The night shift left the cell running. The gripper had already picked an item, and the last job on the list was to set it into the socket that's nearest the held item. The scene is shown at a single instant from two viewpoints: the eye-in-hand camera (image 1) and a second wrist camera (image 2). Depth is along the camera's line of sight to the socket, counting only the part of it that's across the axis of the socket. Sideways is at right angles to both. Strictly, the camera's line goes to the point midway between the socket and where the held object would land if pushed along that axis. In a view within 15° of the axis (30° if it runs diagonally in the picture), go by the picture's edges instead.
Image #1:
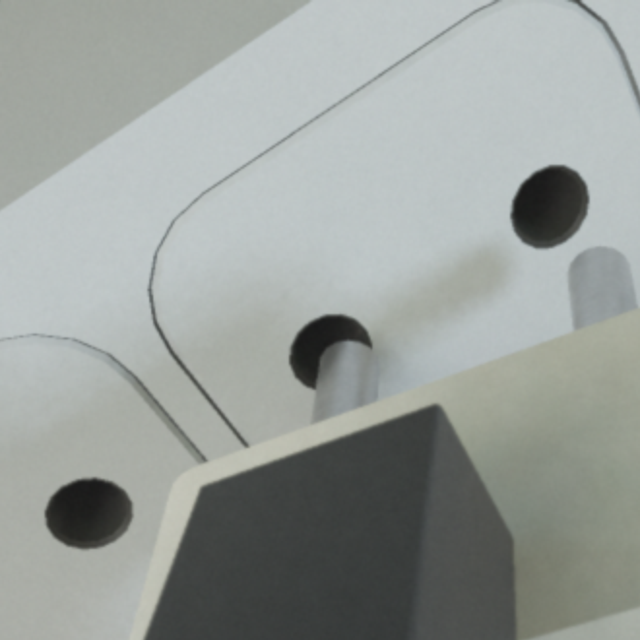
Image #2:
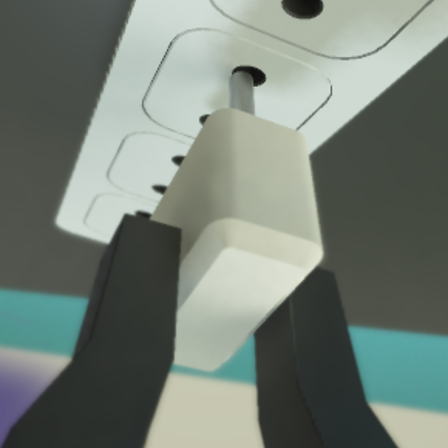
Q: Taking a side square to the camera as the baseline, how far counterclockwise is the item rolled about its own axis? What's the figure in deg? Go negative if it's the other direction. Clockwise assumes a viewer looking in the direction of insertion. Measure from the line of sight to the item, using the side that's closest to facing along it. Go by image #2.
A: -24
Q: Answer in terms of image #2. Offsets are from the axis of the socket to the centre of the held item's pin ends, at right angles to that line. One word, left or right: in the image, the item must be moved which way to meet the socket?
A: right
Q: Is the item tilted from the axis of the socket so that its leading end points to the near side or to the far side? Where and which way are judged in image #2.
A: far side
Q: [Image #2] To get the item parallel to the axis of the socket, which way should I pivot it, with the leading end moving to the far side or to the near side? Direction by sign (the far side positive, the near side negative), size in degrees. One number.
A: -20
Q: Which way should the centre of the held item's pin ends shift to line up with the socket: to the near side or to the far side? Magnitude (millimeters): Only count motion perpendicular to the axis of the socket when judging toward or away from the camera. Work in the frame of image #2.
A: 0.2 mm to the far side
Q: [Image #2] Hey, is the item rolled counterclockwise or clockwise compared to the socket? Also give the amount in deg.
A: 3° clockwise
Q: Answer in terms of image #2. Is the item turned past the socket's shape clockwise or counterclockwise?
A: clockwise
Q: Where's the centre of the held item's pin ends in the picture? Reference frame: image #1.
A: (470, 318)
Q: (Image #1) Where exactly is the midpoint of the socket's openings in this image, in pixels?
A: (440, 280)
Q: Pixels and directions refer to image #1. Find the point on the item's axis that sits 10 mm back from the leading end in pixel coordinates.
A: (471, 401)
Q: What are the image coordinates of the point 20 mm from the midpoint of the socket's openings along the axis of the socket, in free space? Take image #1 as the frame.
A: (551, 412)
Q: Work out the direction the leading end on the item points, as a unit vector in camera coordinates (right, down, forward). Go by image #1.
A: [0.00, -0.68, 0.73]
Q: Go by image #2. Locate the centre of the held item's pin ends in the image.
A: (218, 117)
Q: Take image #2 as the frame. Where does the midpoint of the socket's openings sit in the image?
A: (230, 101)
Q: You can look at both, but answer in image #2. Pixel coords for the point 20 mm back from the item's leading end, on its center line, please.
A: (218, 196)
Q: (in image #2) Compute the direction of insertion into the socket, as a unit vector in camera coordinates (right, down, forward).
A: [0.20, -0.87, 0.44]
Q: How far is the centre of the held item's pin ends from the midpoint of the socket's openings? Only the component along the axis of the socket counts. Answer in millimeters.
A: 4.2 mm
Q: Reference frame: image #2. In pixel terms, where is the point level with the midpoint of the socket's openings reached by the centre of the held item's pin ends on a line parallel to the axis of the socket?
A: (223, 98)
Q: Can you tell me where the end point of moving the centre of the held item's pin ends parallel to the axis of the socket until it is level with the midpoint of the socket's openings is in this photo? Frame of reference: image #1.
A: (450, 294)
